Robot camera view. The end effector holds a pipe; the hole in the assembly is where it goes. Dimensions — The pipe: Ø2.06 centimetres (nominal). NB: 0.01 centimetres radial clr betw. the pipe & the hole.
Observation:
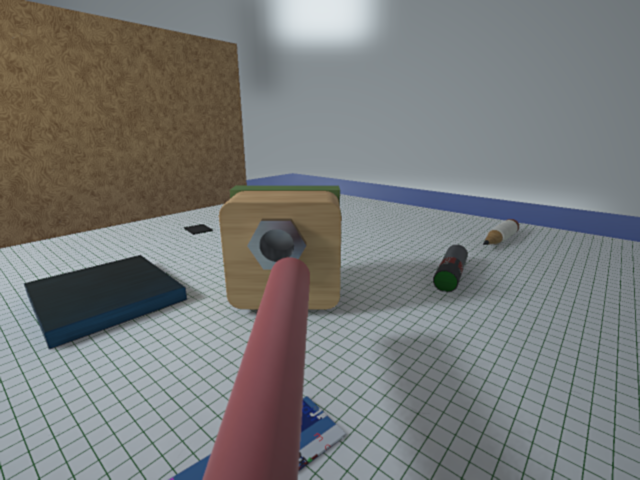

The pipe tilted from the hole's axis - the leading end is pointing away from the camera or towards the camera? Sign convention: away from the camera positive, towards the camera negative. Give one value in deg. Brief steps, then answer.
If it were straight, the pipe would be seen about 25° from end-on
It's seen about 25° from end-on
Its tail end leans 25 - 25 = 0°
So: 0

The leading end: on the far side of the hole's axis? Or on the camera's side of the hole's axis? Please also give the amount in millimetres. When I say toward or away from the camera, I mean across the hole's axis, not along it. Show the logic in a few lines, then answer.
Leading end at (290, 275), hole at (276, 245)
Gap along the axis ≈ 29.7 mm
Pushed straight in, it lands at (294, 255)
Its miss has a component of 4.2 px away from the camera
Scale that way ≈ 1.55 px/mm
Offset = 4.2 / 1.55 = 2.7 mm
So: 2.7 mm to the far side

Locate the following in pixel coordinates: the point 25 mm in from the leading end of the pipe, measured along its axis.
(285, 299)

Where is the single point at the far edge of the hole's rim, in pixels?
(272, 261)

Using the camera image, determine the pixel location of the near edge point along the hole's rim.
(280, 229)

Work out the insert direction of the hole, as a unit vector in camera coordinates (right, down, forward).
[0.00, -0.32, 0.95]

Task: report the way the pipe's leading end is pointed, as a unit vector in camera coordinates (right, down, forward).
[0.00, -0.32, 0.95]

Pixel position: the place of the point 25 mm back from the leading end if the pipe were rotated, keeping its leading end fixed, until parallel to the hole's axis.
(285, 299)
